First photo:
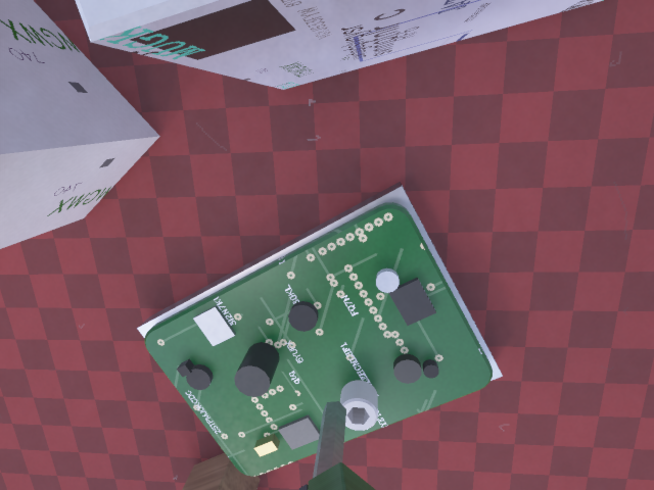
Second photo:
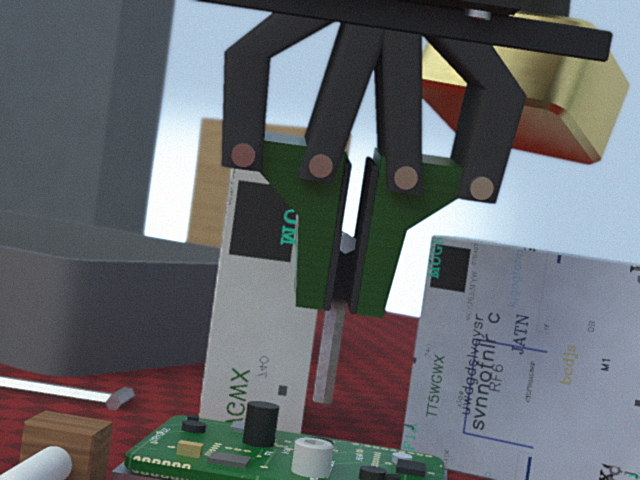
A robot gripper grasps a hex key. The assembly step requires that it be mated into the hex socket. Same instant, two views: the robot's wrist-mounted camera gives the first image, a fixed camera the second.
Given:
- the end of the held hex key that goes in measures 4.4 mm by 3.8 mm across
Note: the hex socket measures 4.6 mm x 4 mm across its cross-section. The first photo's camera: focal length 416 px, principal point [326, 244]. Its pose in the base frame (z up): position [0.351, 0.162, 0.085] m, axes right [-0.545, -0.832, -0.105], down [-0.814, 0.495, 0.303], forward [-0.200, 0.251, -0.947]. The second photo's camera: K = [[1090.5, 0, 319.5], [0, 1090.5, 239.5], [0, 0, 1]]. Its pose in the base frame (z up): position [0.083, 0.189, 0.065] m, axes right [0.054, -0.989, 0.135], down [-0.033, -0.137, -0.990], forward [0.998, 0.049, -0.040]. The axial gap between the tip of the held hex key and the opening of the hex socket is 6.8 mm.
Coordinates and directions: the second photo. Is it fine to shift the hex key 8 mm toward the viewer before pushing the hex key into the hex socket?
Not yet. Roll the hex key 10° clockwise, as seen from its rear end. Then make that move, and slide it straight in.
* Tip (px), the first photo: [334, 409]
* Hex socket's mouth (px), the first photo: [358, 415]
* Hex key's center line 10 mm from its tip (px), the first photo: [329, 451]
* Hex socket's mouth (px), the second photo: [314, 442]
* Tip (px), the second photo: [322, 402]
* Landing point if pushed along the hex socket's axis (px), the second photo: [317, 434]
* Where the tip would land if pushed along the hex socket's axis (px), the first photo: [337, 386]

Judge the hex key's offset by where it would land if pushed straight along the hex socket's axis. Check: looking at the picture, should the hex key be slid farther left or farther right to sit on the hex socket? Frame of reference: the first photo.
Farther right

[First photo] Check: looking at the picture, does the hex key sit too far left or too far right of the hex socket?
Too far left
